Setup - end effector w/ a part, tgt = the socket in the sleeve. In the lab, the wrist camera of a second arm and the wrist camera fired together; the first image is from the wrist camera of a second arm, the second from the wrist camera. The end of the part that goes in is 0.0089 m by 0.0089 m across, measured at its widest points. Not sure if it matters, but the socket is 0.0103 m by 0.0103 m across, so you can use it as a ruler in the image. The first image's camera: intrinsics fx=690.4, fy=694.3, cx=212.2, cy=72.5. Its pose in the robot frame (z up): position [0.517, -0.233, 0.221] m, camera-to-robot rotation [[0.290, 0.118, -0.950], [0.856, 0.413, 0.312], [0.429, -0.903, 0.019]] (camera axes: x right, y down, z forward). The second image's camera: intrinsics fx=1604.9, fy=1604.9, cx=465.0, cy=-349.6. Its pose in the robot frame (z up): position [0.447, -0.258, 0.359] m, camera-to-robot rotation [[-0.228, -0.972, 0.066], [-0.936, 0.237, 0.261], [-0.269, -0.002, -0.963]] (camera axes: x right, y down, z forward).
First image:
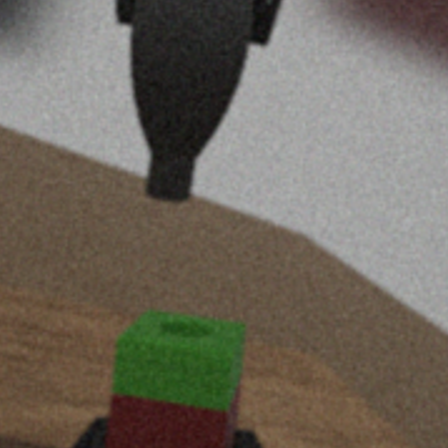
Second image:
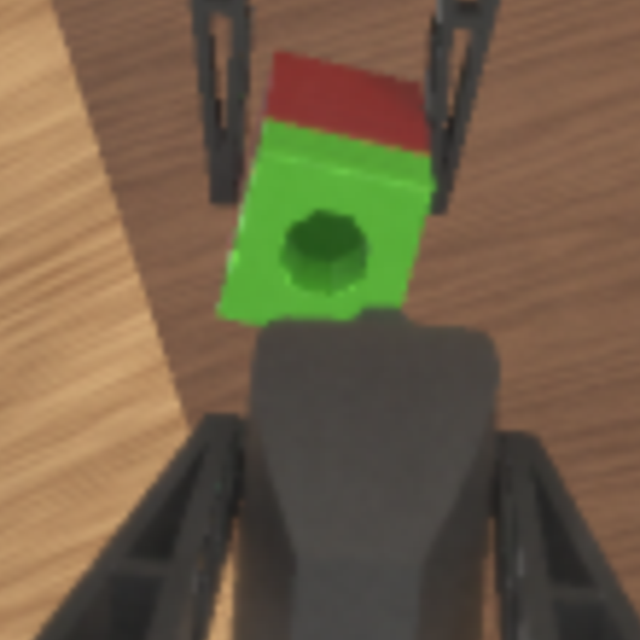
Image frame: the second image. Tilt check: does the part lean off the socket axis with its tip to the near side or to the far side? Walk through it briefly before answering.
If it were straight, the part would be seen about 29° from end-on
It's seen about 19° from end-on
Its back end leans 29 - 19 = 10° to the near side, so its tip points to the far side
Answer: Far side
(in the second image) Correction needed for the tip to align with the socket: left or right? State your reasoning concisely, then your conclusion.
Tip at [379, 347], socket at [325, 254]
Gap along the axis ≈ 25.4 mm
Pushed straight in, it lands at [377, 236]
Its miss has a component of 51.9 px right
Scale that way ≈ 8.27 px/mm
Offset = 51.9 / 8.27 = 6.3 mm
Answer: Left
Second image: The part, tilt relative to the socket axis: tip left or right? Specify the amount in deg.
3° right
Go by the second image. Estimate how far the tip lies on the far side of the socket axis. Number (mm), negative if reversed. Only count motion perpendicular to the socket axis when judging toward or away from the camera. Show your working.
The second image: tip at [379, 347], socket at [325, 254]
The first image: tip at [167, 195], socket at [186, 328]
Let g be the gap along the axis, d the offset away from the second image's camera, and s the offset to the right in the second image
s ≈ 6.3 mm
In the second image it looks 9.2 mm out along the axis: 0.44 g + 0.9 d - 0.03 s = 9.2
In the first image it looks 23.9 mm out along the axis: 0.97 g + 0.26 d - 0.02 s = 23.9
Solving: g = 25.3 mm, d = -1.9 mm
Answer: -1.9
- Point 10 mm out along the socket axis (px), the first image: [191, 276]
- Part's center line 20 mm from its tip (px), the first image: [183, 94]
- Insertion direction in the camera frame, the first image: [-0.10, 0.99, -0.09]
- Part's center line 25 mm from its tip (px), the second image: [370, 447]
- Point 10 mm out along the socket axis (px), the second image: [323, 295]
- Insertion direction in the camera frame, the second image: [-0.07, -0.10, 0.99]
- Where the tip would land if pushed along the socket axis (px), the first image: [154, 329]
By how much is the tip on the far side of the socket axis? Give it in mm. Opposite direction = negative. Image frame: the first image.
-2.4
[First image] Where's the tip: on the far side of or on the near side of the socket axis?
Near side
